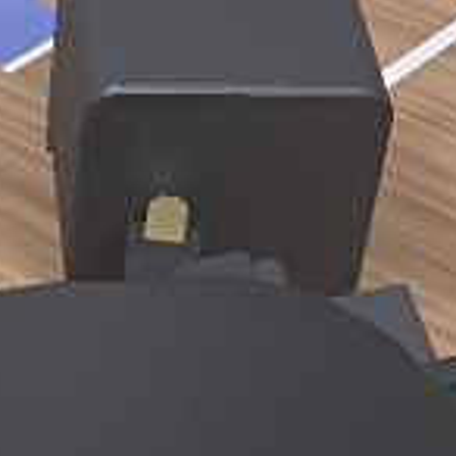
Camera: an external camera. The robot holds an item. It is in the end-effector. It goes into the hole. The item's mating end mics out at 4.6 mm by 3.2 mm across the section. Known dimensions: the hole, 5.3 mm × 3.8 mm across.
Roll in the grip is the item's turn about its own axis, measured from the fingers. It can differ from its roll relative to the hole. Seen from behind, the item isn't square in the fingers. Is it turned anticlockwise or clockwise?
clockwise
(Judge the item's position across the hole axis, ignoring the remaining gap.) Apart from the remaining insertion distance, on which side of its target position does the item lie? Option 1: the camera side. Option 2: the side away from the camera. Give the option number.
1
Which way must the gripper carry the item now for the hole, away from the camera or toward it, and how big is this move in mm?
Away from the camera, 2.0 mm.
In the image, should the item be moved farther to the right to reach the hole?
No
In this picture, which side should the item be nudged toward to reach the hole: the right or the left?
It should be nudged toward the left.
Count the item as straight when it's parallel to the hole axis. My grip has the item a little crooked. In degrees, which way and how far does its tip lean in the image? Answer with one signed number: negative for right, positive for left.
-12°
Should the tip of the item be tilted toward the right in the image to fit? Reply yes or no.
no
